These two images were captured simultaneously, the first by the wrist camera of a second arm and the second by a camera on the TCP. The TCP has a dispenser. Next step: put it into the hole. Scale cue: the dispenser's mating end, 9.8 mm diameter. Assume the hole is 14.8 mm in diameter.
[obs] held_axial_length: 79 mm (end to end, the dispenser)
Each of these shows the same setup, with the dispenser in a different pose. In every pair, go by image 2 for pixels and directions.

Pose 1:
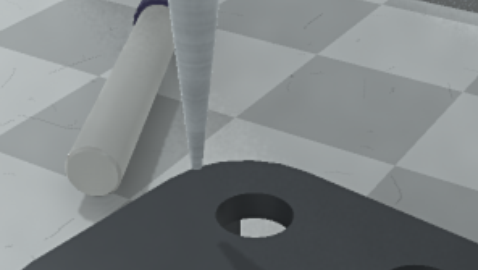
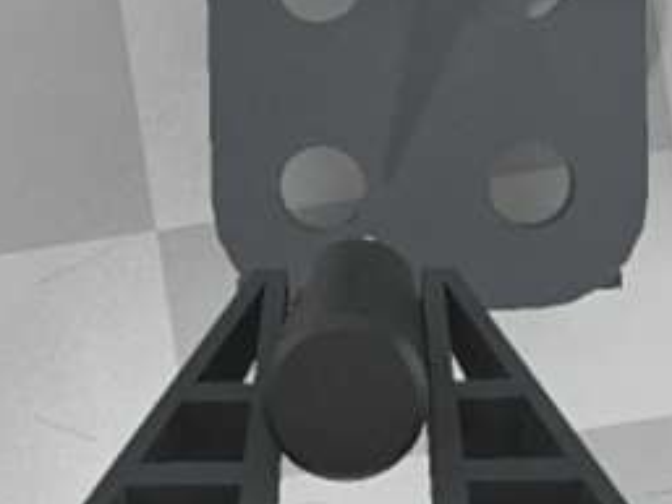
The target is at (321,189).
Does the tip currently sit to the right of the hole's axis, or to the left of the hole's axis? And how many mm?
right, 7.7 mm
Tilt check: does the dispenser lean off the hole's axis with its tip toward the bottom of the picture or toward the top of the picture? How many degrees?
0°
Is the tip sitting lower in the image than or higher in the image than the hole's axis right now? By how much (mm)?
lower, 7.1 mm

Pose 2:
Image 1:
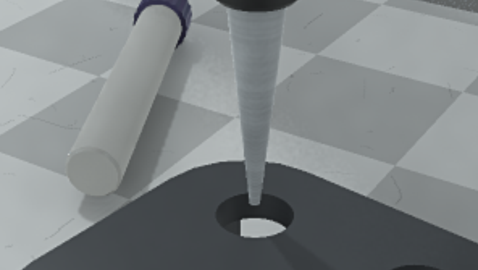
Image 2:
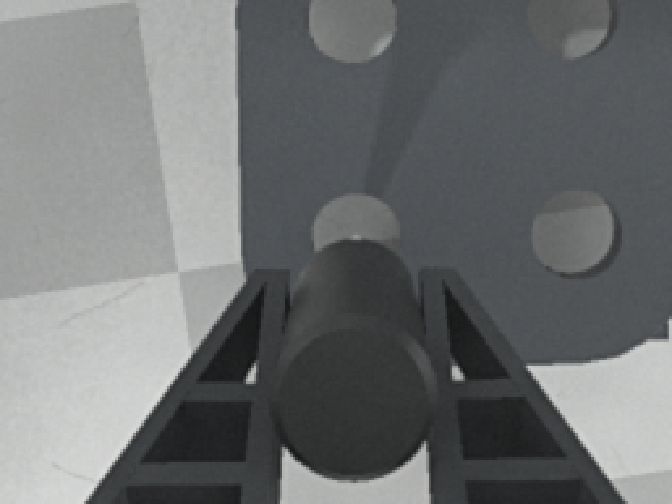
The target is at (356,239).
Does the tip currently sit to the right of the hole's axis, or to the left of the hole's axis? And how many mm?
0.0 mm
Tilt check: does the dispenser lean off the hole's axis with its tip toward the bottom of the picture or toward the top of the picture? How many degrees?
0°
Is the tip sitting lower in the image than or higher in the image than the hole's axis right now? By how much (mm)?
0.0 mm

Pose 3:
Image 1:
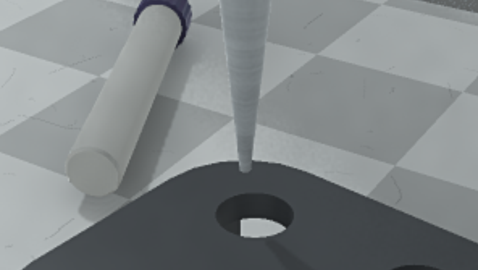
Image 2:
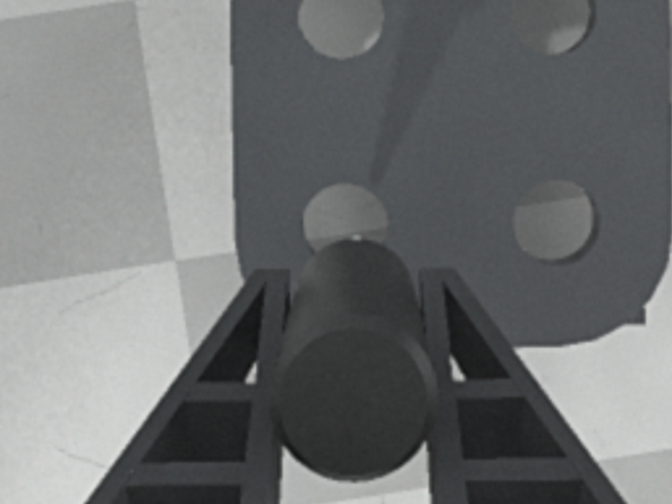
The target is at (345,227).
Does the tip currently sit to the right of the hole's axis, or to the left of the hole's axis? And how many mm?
right, 1.9 mm
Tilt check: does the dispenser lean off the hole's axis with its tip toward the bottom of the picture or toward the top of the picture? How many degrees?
0°
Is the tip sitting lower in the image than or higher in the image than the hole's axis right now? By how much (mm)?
lower, 0.7 mm

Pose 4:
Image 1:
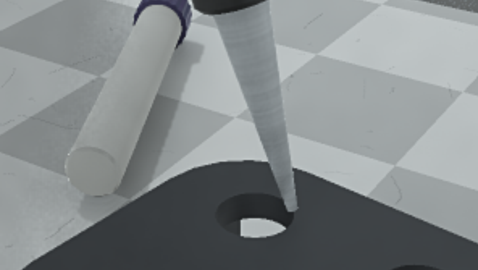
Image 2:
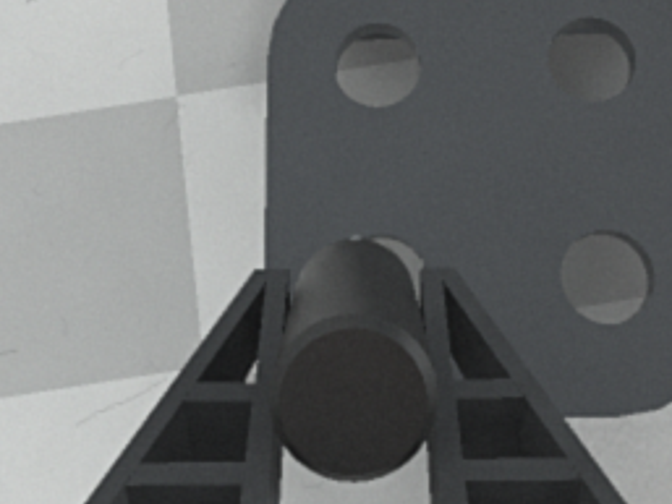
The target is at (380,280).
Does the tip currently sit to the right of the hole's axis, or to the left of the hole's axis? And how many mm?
left, 3.9 mm
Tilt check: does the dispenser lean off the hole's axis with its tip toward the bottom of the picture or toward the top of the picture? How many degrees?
up, 17°
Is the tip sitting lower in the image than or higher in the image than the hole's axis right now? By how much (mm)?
higher, 5.9 mm

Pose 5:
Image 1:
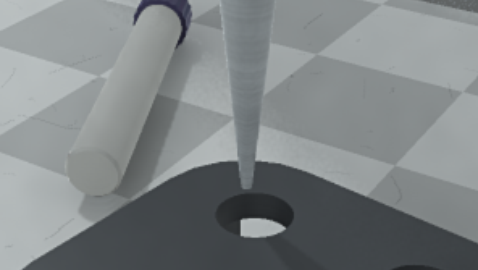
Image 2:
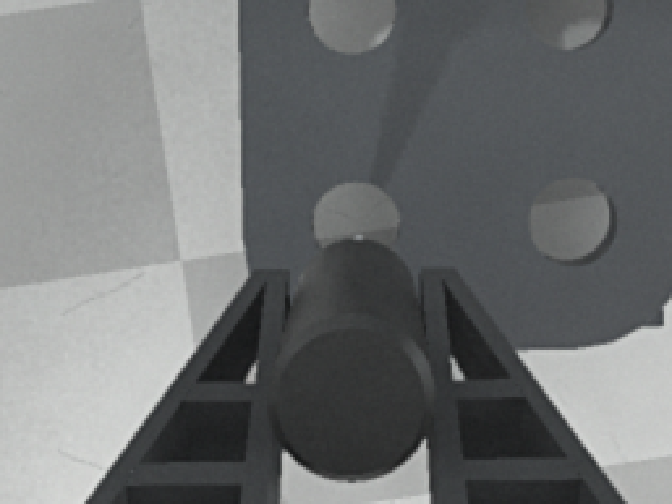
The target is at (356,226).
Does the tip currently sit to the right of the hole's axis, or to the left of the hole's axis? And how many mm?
right, 0.5 mm
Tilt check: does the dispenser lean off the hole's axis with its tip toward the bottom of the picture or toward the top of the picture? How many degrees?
0°
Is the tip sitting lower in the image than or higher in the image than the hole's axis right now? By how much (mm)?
lower, 1.6 mm

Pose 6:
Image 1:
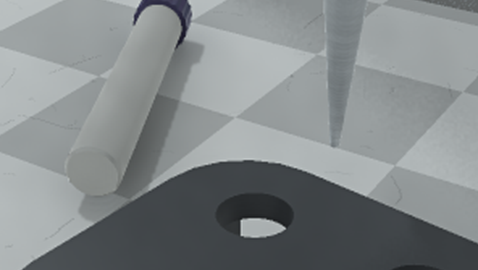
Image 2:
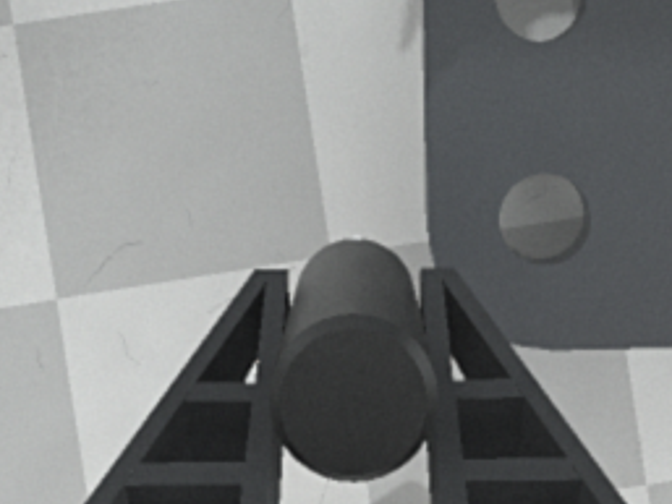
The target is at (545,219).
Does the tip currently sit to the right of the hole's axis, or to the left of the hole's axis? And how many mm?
left, 30.3 mm
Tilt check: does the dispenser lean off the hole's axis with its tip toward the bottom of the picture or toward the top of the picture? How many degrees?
0°
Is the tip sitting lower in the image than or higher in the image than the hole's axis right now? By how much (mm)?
lower, 3.5 mm
